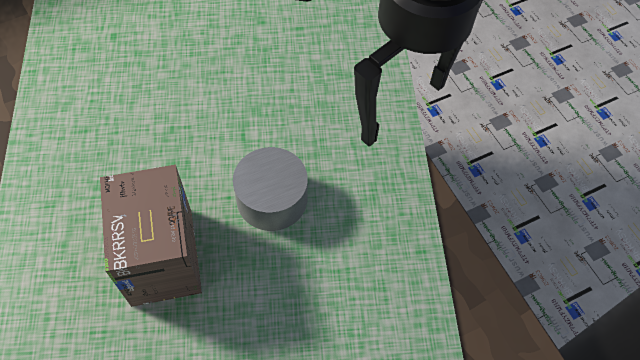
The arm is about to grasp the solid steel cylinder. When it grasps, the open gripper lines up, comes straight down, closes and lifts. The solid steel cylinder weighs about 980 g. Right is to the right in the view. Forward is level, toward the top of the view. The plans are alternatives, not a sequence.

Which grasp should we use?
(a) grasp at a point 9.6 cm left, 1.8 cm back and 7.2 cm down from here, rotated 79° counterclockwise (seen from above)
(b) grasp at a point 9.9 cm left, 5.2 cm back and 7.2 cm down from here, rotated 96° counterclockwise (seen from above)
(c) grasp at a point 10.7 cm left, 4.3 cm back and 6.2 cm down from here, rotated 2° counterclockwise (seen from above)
(c)

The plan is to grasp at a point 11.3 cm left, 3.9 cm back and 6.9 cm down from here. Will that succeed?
Yes.

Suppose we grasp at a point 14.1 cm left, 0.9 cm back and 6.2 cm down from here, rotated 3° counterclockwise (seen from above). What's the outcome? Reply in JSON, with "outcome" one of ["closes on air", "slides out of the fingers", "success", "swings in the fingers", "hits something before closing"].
{"outcome": "closes on air"}

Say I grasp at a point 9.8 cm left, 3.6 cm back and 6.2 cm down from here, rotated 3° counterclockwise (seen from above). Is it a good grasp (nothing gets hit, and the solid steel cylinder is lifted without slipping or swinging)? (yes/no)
no

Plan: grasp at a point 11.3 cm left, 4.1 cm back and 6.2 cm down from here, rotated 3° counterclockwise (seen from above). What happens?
It's held firmly, and lifts cleanly.

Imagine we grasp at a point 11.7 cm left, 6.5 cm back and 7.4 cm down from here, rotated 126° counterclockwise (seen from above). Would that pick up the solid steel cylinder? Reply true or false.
false

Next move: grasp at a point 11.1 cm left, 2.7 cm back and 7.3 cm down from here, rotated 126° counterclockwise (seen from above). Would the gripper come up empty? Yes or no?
No

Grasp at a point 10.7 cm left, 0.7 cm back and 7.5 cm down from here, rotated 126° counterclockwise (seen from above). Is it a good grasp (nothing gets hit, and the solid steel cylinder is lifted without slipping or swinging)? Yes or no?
No

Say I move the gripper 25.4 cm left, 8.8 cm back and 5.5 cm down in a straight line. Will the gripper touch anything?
Yes

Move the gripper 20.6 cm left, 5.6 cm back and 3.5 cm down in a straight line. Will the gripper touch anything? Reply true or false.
true

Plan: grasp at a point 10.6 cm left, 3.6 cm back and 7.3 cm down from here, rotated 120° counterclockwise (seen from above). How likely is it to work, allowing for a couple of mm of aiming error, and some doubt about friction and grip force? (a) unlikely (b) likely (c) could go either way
c
